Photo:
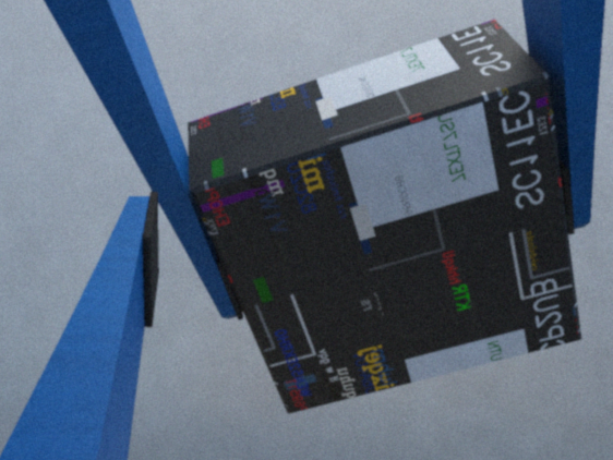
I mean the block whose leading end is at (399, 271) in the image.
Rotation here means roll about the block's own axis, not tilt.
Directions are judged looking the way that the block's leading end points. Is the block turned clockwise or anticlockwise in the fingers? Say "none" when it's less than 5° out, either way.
none

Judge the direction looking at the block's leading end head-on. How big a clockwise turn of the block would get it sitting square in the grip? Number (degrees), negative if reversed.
+2

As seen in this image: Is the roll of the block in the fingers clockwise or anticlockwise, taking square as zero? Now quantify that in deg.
2° anticlockwise

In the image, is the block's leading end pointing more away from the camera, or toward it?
toward
